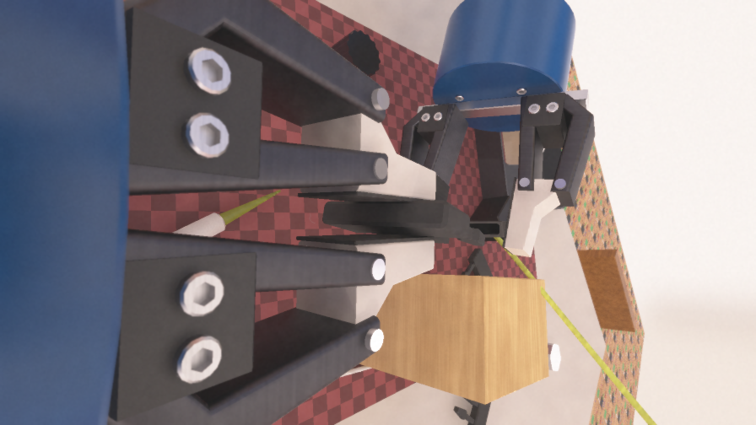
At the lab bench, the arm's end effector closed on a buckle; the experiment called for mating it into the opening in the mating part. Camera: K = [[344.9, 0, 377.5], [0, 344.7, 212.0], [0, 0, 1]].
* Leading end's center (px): [440, 238]
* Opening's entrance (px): [459, 228]
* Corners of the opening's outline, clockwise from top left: [424, 223], [499, 223], [499, 234], [424, 233]
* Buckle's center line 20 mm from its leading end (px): [416, 228]
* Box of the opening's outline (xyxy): [424, 223, 499, 234]
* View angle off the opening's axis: 20°
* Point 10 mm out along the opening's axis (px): [452, 229]
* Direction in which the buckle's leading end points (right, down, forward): [0.54, 0.22, 0.81]
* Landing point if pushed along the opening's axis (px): [477, 235]
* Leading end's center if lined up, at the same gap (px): [420, 229]
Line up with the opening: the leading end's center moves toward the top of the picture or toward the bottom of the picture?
Up
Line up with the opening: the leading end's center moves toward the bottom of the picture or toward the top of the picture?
Up
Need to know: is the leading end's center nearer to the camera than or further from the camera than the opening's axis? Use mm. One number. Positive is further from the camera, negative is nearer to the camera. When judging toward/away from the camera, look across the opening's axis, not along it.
-8.4
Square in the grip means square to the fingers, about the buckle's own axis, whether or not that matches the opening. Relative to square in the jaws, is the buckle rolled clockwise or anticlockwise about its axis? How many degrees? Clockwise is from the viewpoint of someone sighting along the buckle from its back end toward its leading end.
0°
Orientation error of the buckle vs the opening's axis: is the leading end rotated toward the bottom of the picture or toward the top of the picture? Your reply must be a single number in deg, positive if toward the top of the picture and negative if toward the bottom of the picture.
-11
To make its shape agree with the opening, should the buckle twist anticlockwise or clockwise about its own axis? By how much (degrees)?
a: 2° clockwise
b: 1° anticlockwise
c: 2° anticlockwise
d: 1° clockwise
c
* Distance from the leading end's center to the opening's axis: 9.1 mm
